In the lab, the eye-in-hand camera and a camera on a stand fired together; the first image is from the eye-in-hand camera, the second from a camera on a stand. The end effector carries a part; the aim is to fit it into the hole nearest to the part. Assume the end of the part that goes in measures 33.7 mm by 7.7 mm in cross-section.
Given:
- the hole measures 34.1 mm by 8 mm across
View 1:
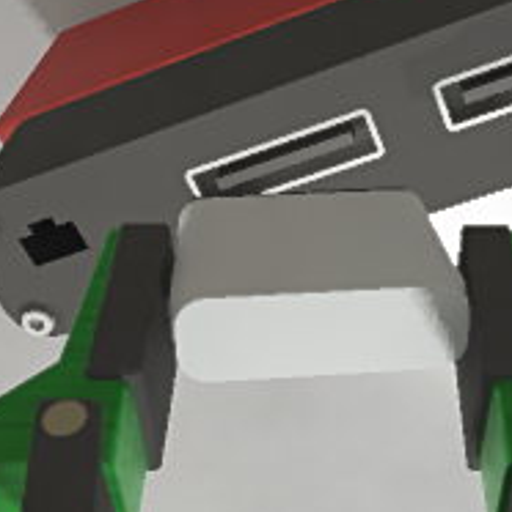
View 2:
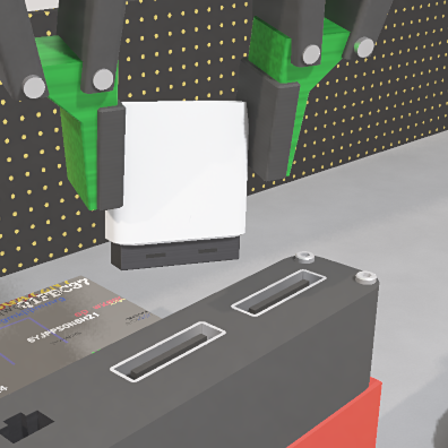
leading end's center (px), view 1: (300, 213)
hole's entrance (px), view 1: (284, 163)
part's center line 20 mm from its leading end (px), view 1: (310, 264)
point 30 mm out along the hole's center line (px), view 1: (275, 250)
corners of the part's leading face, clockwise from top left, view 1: (192, 195), (404, 186), (403, 230), (195, 240)
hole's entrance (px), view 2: (169, 350)
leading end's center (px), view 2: (175, 261)
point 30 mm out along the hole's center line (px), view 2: (167, 248)
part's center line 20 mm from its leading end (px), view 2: (177, 186)
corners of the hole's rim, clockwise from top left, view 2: (113, 369), (201, 323), (222, 332), (134, 380)
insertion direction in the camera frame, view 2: [0.03, 0.91, 0.42]
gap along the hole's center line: 24.1 mm
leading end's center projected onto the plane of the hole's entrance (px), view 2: (177, 341)
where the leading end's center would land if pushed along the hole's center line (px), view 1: (304, 147)
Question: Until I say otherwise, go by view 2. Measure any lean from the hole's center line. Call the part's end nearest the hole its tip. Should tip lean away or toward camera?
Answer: away
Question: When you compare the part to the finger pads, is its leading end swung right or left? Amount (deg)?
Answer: 6.1 deg left
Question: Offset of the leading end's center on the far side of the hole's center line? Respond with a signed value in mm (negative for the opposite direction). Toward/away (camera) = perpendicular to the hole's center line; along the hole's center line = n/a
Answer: +4.5
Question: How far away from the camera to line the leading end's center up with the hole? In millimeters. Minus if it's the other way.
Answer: -4.5
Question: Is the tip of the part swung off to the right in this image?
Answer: No.
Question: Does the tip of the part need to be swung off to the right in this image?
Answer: Yes.
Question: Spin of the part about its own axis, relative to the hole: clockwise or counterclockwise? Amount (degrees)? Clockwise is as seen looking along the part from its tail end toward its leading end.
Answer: 21.2 deg clockwise
